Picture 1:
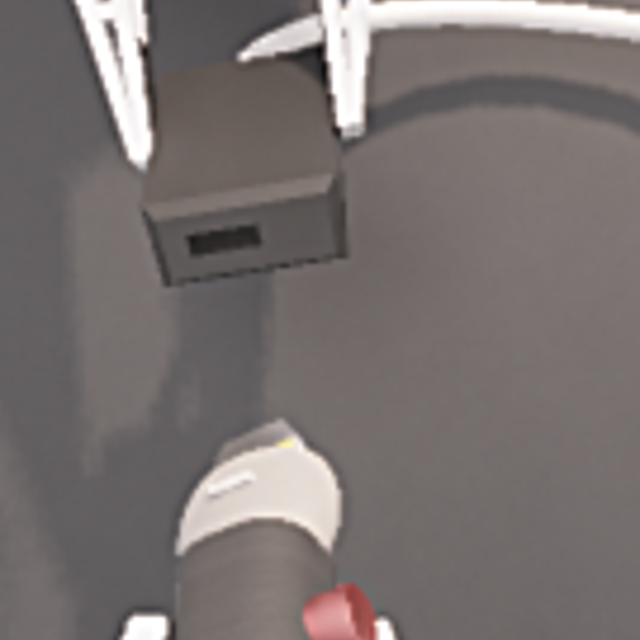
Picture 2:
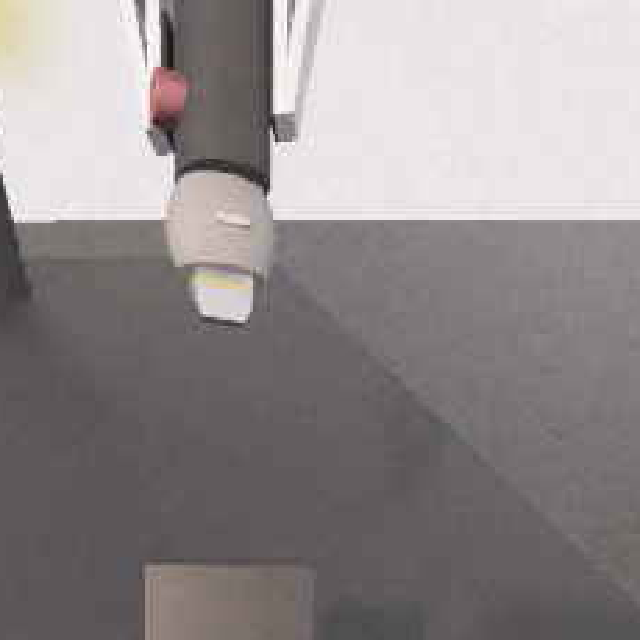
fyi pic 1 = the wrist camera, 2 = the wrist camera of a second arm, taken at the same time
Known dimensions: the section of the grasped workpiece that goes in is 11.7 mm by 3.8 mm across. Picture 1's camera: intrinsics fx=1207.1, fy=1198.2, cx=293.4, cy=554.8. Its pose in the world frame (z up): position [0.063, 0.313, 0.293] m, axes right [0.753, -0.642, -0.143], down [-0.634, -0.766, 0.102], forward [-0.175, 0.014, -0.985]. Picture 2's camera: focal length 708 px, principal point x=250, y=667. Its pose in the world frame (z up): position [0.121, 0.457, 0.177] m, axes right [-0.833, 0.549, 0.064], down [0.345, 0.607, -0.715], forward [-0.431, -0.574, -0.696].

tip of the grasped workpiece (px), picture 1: x=258, y=438
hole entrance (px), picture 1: x=224, y=240
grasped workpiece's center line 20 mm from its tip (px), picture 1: x=257, y=540
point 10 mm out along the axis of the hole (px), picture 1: x=222, y=274
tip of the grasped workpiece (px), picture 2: x=221, y=321
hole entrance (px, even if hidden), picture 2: x=248, y=559
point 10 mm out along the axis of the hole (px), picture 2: x=248, y=508
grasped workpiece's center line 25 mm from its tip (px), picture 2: x=222, y=191
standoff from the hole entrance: 47 mm
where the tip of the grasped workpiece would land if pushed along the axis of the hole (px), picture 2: x=220, y=560
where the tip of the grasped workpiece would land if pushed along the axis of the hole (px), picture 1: x=261, y=253

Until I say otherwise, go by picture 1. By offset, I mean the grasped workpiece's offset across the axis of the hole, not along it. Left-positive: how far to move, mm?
6 mm

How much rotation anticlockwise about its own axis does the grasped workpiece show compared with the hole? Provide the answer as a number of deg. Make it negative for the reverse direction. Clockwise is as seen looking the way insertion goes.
18.6

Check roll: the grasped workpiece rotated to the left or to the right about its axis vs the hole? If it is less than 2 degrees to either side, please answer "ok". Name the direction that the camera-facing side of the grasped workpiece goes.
left

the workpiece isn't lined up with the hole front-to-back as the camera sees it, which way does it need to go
forward, toward the camera

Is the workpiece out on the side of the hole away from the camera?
Yes

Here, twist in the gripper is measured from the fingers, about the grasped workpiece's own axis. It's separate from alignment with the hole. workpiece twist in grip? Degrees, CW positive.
-30.1°
